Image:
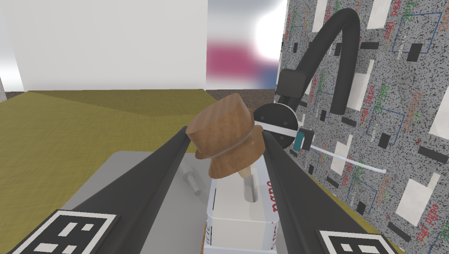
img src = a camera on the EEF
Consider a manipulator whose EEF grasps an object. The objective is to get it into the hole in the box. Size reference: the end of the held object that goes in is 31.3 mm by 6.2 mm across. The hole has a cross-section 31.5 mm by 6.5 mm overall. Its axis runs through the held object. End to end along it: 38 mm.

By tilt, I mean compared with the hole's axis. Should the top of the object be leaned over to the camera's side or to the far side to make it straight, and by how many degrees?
To the far side, 7 degrees.
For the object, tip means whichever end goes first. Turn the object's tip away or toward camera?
toward
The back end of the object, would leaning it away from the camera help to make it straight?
Yes
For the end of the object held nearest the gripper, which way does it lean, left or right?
left
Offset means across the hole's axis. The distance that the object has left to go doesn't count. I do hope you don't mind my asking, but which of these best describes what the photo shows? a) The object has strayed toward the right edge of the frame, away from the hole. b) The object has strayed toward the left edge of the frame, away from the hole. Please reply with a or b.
b
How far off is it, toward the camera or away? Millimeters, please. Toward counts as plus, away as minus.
+1.9 mm
